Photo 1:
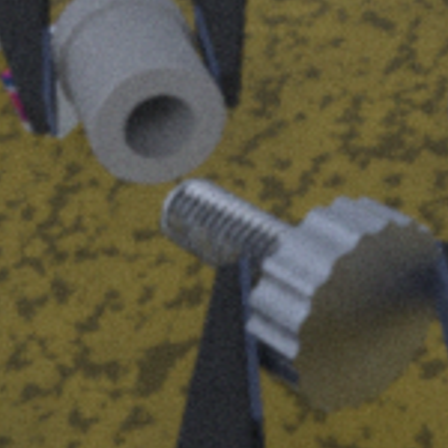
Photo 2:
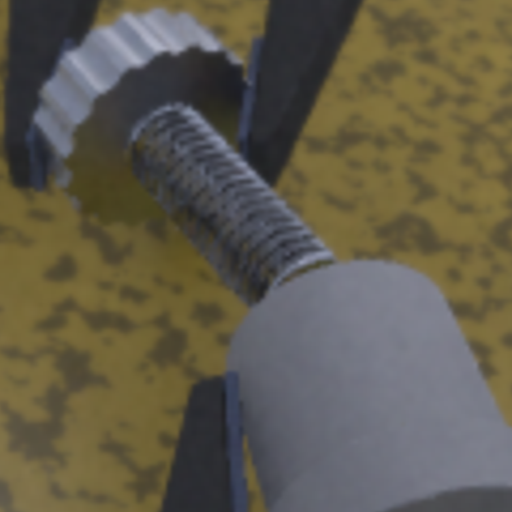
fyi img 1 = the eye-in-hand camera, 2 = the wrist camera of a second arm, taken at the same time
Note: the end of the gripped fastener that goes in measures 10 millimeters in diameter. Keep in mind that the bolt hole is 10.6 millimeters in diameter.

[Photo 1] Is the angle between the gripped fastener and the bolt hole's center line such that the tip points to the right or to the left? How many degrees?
22° left
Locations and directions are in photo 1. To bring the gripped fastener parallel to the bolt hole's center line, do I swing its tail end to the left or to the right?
left
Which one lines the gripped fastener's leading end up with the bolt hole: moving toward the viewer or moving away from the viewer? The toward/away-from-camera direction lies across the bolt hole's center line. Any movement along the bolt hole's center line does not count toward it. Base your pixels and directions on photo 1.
toward
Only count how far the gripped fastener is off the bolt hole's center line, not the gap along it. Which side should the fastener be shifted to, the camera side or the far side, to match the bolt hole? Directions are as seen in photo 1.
The camera side, 6 mm.
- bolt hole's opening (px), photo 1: x=159, y=127
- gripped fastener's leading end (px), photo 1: x=189, y=210
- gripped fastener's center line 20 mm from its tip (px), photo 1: x=286, y=269
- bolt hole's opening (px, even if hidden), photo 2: x=339, y=345
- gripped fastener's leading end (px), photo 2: x=304, y=296
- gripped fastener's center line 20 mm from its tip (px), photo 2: x=196, y=177
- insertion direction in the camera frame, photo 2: [0.23, 0.50, -0.84]
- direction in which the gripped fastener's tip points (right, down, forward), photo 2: [0.56, 0.50, -0.66]
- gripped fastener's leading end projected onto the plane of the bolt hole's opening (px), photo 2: x=339, y=390
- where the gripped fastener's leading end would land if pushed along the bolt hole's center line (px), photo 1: x=164, y=159
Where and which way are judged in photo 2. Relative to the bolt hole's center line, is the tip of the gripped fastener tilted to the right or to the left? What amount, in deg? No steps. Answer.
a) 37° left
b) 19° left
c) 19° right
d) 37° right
c
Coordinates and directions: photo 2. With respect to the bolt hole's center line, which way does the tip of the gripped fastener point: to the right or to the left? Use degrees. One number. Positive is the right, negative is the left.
19
